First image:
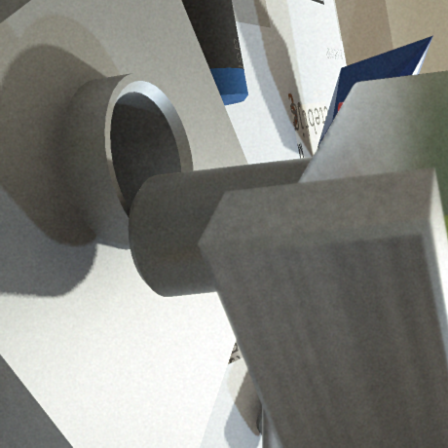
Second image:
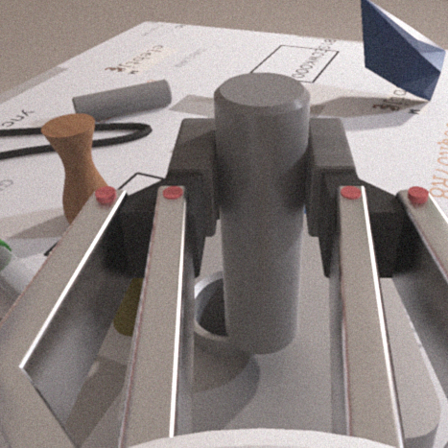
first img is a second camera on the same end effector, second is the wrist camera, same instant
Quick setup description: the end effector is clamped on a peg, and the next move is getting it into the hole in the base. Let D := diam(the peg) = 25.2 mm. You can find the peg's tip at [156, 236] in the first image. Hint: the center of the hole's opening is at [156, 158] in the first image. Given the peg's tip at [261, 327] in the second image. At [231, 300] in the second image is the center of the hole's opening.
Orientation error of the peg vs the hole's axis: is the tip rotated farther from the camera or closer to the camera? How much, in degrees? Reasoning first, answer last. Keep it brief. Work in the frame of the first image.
If it were straight, the peg would be seen about 62° from end-on
It's seen about 63° from end-on
Its rear end leans 63 - 62 = 1° farther from the camera, so its tip points closer to the camera
=> 1 deg closer
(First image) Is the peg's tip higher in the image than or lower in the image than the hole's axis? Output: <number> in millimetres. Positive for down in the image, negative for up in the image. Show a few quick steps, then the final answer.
Tip at [156, 236], hole at [156, 158]
Gap along the axis ≈ 0.5 mm
Pushed straight in, it lands at [154, 237]
Its miss has a component of 77.3 px down in the image
Scale that way ≈ 4.78 px/mm
Offset = 77.3 / 4.78 = 16.2 mm
=> 16.2
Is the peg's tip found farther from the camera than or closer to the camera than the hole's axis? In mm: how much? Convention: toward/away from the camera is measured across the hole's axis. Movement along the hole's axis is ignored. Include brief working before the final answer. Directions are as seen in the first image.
The first image: tip at [156, 236], hole at [156, 158]
The second image: tip at [261, 327], hole at [231, 300]
Let g be the gap along the axis, d the offset away from the first image's camera, and s the offset downward in the first image
s ≈ 16.2 mm
In the first image it looks -2.7 mm out along the axis: 0.89 g + 0.46 d - 0.03 s = -2.7
In the second image it looks 9.7 mm across the axis (right is positive): 0.58 d + 0.81 s = 9.7
Solving: g = 0.6 mm, d = -5.9 mm
=> 5.9 mm closer
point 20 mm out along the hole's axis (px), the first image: [246, 144]
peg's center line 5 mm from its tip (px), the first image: [180, 234]
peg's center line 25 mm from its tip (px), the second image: [261, 274]
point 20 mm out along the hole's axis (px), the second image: [227, 260]
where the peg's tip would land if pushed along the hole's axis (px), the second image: [261, 328]
